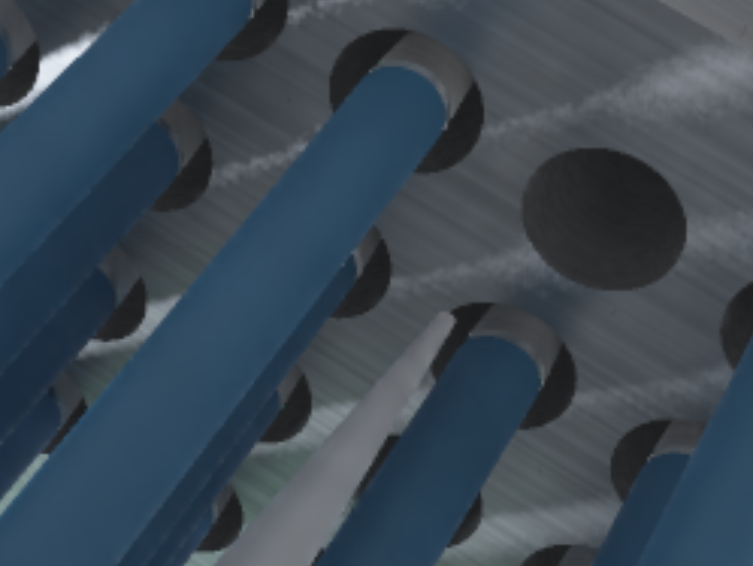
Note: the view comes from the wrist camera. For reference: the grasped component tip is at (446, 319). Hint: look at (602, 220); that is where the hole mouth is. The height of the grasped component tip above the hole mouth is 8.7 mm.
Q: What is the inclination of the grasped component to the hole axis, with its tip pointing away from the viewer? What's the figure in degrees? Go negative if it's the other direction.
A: -1
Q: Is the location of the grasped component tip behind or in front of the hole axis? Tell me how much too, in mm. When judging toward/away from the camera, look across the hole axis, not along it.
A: behind, 8.4 mm
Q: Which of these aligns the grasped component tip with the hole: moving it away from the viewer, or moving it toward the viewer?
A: toward
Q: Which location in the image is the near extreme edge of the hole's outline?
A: (642, 161)
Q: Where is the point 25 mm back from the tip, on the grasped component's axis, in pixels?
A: (299, 518)
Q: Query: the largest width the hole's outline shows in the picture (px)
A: 170 px
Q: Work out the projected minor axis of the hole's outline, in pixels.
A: 137 px
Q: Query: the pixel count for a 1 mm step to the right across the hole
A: 13.8
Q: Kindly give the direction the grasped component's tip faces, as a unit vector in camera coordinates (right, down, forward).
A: [0.55, -0.58, 0.61]
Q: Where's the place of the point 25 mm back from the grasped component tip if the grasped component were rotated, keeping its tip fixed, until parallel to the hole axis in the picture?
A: (310, 519)
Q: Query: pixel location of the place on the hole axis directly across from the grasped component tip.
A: (563, 283)
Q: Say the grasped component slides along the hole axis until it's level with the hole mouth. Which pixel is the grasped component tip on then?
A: (487, 258)
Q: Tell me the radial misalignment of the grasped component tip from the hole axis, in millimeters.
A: 10.1 mm
